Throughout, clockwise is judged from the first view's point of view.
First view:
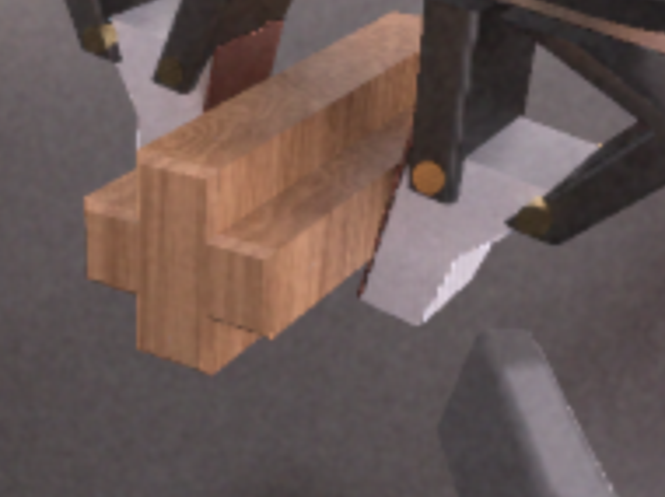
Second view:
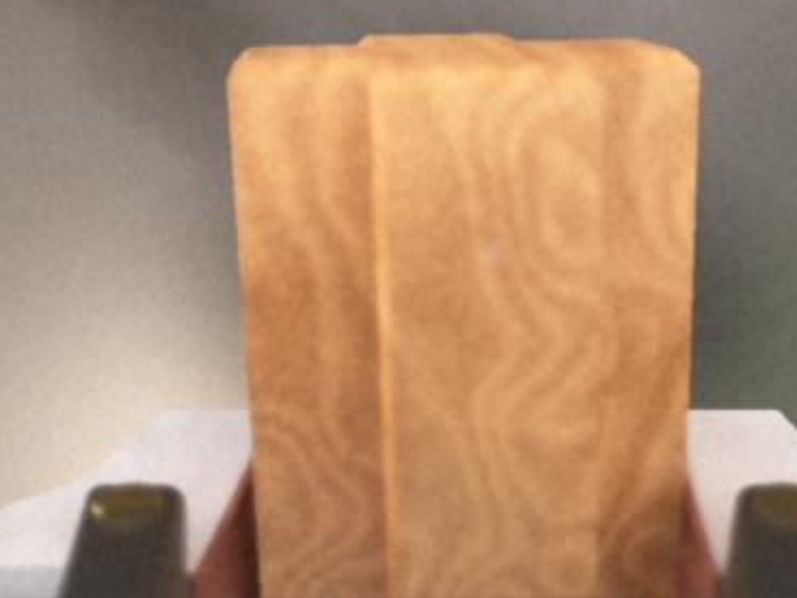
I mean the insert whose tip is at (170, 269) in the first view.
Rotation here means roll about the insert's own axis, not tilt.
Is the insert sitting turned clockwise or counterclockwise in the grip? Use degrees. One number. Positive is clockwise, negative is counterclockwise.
-10
